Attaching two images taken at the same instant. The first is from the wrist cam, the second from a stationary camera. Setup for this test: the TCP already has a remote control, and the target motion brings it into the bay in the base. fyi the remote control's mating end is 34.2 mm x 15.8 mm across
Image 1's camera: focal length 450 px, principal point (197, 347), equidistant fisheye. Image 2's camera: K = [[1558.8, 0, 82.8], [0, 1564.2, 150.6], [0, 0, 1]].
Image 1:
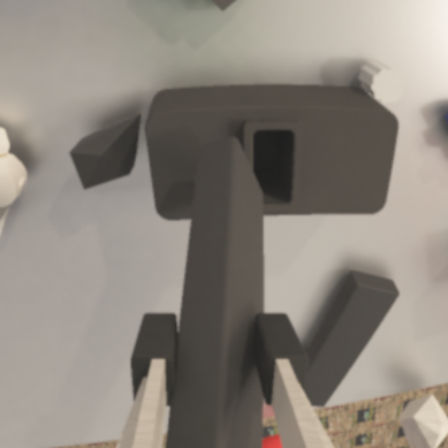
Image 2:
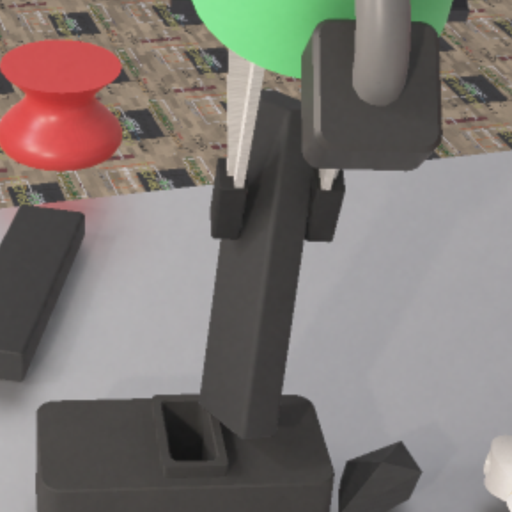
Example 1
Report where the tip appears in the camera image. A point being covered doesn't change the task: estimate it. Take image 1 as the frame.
(232, 171)
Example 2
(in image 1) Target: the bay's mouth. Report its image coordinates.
(272, 169)
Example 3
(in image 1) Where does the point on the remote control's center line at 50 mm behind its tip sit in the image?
(228, 266)
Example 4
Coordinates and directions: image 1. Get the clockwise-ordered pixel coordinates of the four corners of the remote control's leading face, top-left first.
(200, 146), (234, 136), (262, 194), (230, 202)
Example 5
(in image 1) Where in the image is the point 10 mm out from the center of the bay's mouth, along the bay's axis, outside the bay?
(276, 179)
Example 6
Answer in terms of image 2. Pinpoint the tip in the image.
(236, 419)
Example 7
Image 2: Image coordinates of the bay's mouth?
(189, 429)
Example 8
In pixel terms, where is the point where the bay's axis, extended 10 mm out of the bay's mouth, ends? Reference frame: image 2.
(190, 407)
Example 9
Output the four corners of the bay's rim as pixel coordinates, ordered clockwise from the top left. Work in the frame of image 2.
(161, 400), (205, 399), (217, 459), (172, 460)
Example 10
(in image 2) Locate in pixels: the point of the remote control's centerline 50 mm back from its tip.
(254, 293)
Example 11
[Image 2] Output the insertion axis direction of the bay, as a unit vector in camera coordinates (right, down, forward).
[-0.02, 0.88, 0.48]
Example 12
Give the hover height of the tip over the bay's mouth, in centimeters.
0.55 cm
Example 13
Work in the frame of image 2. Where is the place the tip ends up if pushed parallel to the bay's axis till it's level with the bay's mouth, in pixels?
(235, 431)
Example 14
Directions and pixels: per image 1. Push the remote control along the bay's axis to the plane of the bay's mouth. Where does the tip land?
(231, 165)
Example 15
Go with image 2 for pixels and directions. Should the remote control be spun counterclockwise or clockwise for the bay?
Clockwise
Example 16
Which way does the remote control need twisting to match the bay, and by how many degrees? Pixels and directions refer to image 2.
Clockwise, 20°
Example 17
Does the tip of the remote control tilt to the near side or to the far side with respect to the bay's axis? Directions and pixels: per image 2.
near side
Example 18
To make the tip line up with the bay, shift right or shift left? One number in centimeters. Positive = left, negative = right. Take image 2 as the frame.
1.74
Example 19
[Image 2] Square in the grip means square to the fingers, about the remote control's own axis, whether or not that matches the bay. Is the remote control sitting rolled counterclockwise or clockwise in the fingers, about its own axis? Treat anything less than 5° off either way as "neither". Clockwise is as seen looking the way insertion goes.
counterclockwise
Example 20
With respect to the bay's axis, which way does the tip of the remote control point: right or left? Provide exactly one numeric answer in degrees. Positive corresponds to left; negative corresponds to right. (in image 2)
3
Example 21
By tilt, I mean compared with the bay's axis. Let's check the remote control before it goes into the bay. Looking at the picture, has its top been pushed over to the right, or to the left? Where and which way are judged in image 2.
Right
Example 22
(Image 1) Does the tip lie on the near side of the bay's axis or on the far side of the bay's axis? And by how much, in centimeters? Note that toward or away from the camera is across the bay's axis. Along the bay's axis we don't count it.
near side, 0.65 cm
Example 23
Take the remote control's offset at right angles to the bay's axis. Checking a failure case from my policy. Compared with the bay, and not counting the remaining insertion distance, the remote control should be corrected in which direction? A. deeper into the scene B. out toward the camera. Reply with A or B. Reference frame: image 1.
A
